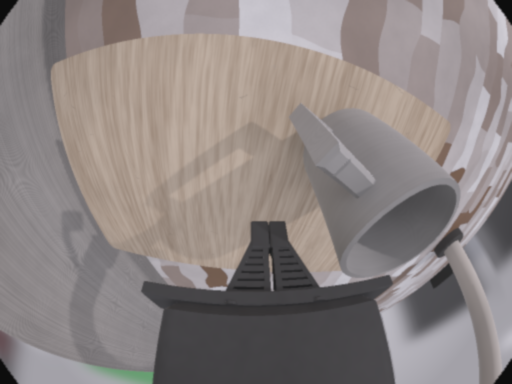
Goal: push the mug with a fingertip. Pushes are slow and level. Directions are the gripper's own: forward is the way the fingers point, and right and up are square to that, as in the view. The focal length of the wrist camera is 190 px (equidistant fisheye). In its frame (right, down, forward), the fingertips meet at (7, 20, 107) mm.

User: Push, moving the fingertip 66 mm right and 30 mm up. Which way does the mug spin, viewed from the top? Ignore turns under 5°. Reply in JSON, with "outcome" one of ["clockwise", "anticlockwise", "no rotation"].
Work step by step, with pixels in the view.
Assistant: The push goes from (267, 226) to (385, 187).
In the view, it goes mostly right.
The center of mass is at (364, 176). Projected to the push's height, it's at (381, 199).
The push's line passes above the center of mass.
Pushing right, above the center of mass, turns it clockwise.
Answer: {"outcome": "clockwise"}
